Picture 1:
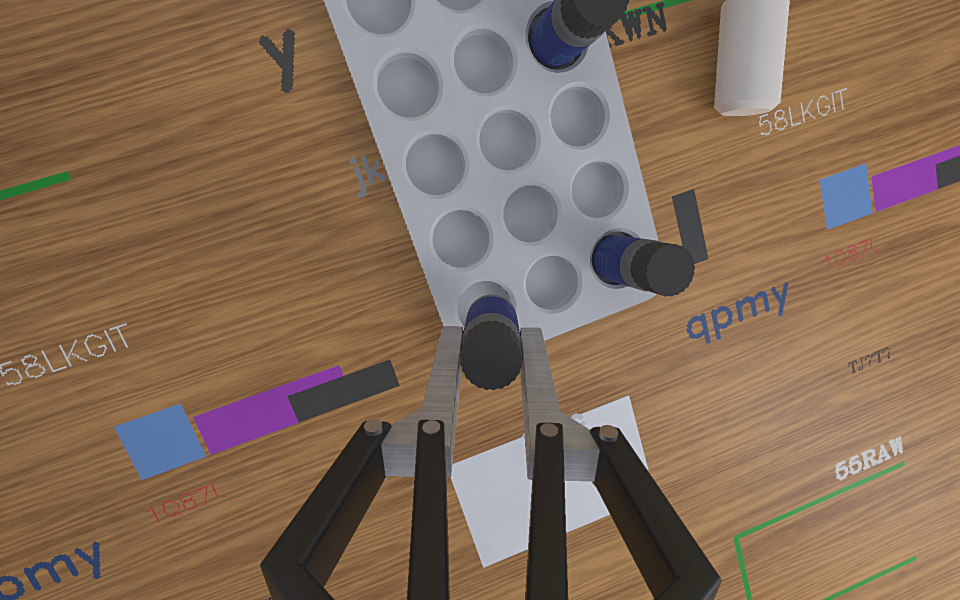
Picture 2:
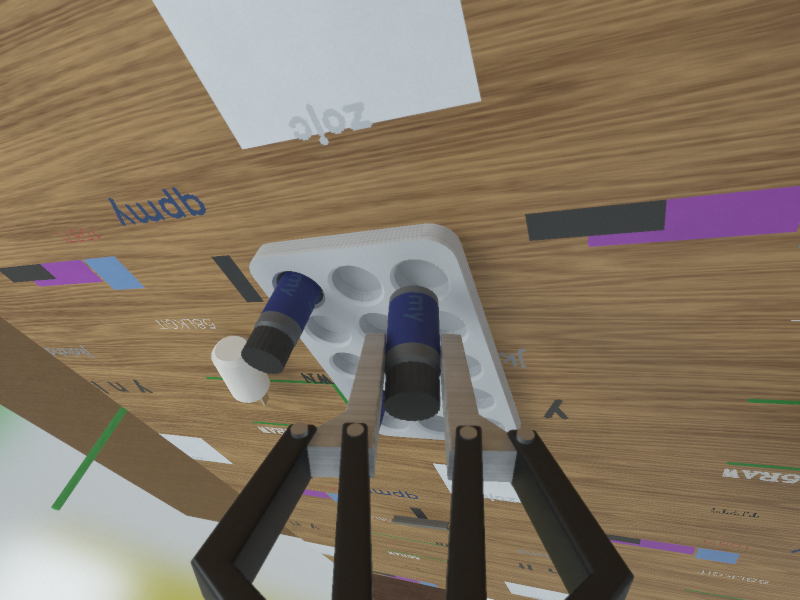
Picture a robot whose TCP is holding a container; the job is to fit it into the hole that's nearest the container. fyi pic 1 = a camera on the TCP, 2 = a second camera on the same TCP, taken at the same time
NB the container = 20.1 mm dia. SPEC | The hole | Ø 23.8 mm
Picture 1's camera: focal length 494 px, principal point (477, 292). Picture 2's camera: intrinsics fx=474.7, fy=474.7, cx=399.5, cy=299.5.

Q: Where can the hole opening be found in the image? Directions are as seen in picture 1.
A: (485, 309)
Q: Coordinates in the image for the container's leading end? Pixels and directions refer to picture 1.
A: (491, 317)
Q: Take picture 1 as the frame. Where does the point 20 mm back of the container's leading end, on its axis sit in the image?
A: (491, 332)
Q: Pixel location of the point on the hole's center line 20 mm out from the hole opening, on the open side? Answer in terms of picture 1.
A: (496, 319)
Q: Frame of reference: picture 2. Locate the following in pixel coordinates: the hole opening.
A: (420, 282)
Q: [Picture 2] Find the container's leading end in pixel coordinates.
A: (413, 299)
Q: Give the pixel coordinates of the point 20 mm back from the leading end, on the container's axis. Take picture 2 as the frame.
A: (413, 337)
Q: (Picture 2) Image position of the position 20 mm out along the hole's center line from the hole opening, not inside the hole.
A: (409, 318)
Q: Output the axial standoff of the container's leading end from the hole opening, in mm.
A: 10.8
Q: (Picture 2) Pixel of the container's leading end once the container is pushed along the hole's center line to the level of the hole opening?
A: (419, 280)
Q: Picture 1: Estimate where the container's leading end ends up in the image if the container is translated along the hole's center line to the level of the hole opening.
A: (486, 311)
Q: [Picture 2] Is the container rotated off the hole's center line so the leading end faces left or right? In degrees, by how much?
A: 12 degrees left
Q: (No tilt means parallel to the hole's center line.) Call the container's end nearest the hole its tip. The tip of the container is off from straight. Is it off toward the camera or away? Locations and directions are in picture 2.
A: away
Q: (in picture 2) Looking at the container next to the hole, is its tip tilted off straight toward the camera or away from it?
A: Its tip is tilted off away from the camera.
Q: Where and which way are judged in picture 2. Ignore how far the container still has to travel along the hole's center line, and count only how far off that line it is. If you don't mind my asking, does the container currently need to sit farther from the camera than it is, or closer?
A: farther
